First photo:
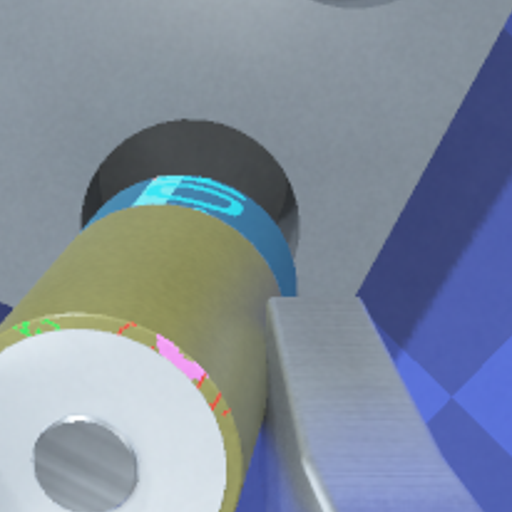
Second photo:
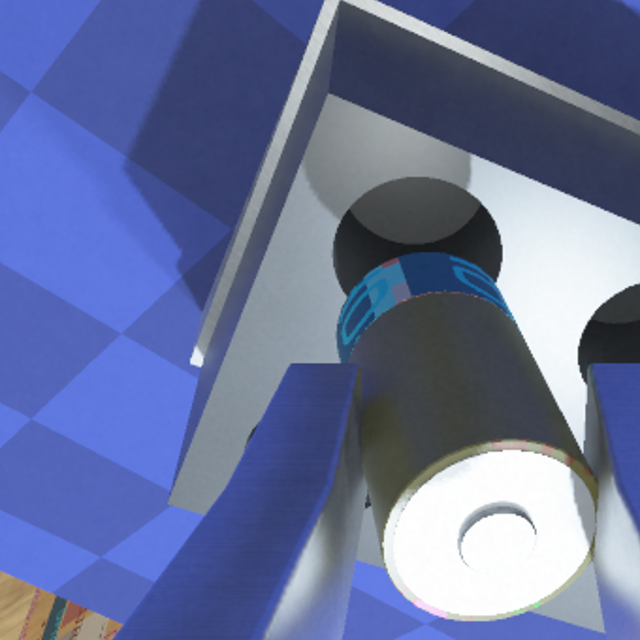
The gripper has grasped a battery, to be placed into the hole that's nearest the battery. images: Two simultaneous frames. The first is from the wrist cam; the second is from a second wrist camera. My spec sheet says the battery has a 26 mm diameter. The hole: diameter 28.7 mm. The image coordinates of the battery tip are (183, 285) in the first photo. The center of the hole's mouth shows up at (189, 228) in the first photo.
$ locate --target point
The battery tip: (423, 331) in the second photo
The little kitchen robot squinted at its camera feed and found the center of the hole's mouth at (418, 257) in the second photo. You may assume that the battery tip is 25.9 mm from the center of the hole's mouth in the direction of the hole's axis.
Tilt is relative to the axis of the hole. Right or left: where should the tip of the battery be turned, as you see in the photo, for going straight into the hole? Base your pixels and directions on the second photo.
right
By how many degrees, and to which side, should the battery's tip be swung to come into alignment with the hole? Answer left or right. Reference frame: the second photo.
8 degrees, right
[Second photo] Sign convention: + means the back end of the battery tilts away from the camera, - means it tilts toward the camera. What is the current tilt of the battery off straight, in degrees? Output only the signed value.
-2
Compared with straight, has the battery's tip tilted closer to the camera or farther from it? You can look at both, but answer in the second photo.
Farther from the camera.
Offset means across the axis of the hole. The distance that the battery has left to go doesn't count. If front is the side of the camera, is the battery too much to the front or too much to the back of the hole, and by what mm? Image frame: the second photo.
Too much to the front, 0.8 mm.
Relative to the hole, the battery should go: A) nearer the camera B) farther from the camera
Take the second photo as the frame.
B
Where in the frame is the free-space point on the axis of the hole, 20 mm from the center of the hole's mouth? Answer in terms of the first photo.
(186, 266)
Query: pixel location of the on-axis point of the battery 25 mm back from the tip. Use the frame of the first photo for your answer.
(143, 359)
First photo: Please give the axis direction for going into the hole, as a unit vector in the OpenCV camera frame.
[0.06, -0.33, 0.94]
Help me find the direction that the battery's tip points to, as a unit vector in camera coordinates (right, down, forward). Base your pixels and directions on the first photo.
[0.20, -0.36, 0.91]
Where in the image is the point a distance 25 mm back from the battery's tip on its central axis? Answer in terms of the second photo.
(454, 420)
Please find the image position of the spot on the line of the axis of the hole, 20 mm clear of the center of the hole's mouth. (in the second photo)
(421, 316)
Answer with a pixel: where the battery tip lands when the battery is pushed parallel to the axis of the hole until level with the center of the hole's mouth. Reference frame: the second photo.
(418, 253)
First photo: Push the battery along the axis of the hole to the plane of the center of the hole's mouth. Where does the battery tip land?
(187, 234)
